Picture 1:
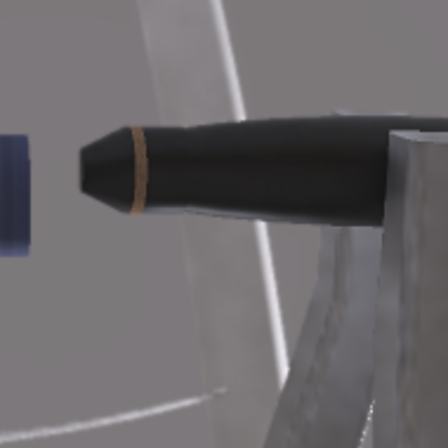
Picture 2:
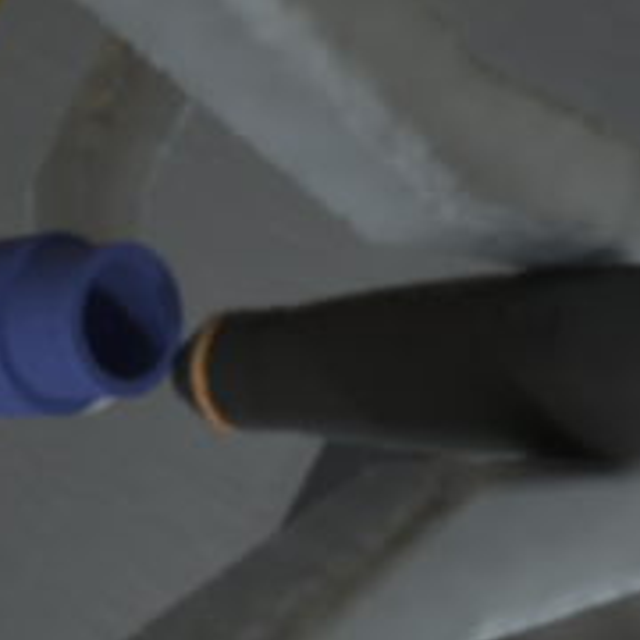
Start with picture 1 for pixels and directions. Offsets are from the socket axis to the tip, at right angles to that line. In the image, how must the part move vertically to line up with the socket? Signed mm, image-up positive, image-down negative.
-2.6 mm

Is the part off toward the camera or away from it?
away

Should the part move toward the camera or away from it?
toward

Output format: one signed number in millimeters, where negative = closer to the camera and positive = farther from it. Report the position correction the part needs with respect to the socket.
-3.8
